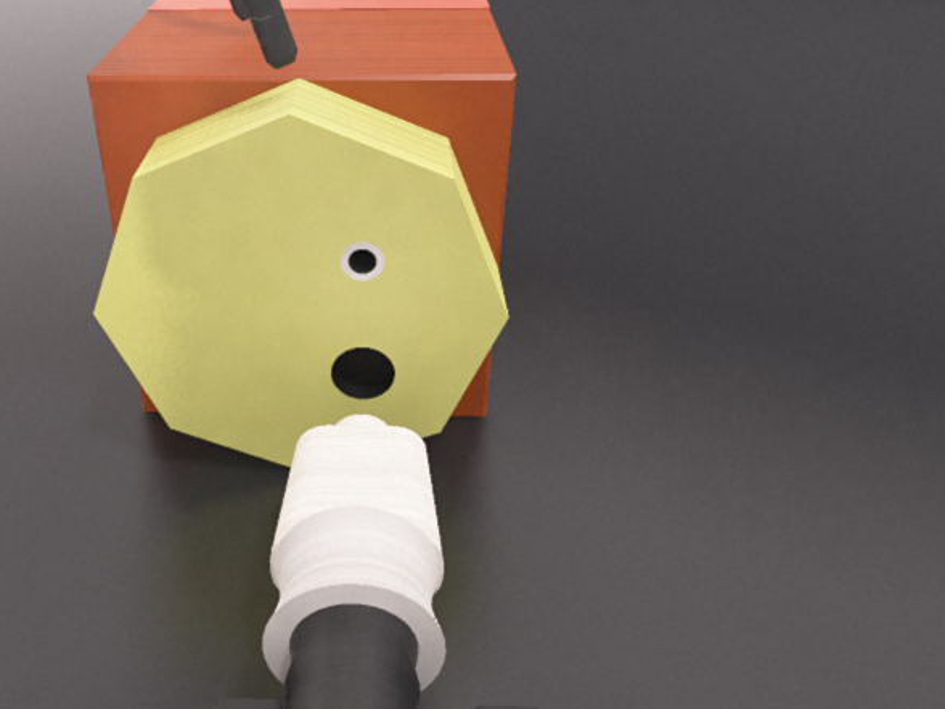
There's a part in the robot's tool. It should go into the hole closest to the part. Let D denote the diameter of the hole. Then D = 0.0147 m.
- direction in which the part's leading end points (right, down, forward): [0.04, -0.49, 0.87]
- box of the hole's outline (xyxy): [330, 347, 395, 399]
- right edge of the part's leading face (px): x=393, y=441
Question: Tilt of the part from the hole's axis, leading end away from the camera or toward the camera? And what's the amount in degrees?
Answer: 3° away
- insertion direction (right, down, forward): [0.04, -0.53, 0.85]
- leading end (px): x=361, y=440
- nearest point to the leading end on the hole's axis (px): x=361, y=417
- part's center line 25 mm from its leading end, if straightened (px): x=358, y=525
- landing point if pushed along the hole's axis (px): x=363, y=395
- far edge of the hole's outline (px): x=362, y=399
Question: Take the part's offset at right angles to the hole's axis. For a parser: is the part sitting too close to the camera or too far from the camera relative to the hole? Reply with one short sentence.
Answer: It is too far from the camera.
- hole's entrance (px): x=362, y=373
